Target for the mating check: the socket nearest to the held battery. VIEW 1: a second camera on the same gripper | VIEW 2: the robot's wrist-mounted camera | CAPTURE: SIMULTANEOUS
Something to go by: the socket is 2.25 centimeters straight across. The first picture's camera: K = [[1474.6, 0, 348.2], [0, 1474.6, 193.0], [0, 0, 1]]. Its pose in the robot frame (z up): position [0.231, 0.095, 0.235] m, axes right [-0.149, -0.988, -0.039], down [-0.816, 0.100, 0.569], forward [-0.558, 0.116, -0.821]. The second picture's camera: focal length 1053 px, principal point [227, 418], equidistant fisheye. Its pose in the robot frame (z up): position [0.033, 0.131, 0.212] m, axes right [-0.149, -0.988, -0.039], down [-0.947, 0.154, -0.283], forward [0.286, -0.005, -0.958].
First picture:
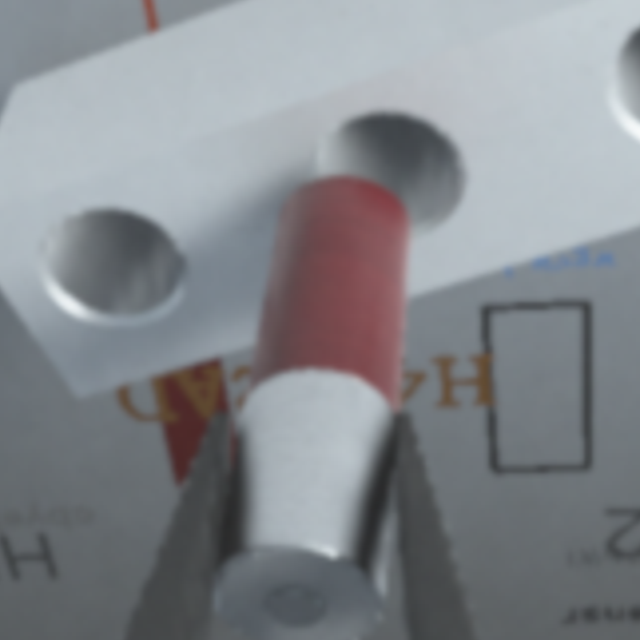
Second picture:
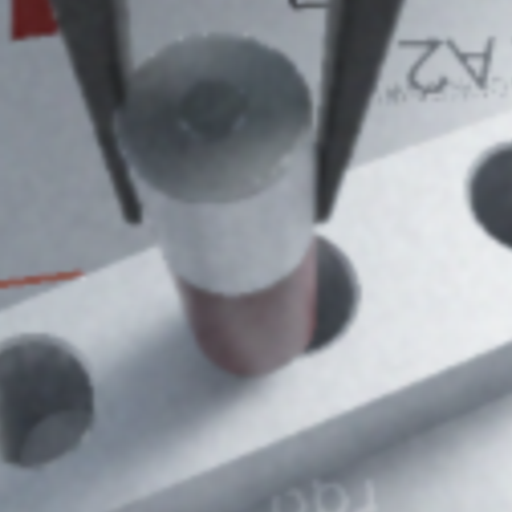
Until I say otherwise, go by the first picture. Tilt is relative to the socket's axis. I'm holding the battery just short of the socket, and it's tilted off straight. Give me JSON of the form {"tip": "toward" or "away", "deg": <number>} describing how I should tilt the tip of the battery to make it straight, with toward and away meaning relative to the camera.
{"tip": "away", "deg": 4}

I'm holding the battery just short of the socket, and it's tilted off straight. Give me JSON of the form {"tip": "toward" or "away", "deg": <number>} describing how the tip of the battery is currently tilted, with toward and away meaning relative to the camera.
{"tip": "toward", "deg": 4}

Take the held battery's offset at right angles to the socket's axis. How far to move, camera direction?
7 mm toward the camera.
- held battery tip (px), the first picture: [345, 226]
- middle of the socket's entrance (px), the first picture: [386, 177]
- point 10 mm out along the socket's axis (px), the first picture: [385, 214]
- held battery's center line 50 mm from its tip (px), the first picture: [312, 473]
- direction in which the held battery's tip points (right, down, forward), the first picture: [0.08, -0.62, 0.78]
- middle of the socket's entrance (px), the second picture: [289, 292]
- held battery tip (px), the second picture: [252, 316]
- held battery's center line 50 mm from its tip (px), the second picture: [228, 191]
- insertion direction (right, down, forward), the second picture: [0.04, 0.28, 0.96]
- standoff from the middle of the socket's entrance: 5 mm
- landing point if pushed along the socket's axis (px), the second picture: [253, 326]
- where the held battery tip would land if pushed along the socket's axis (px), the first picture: [346, 209]
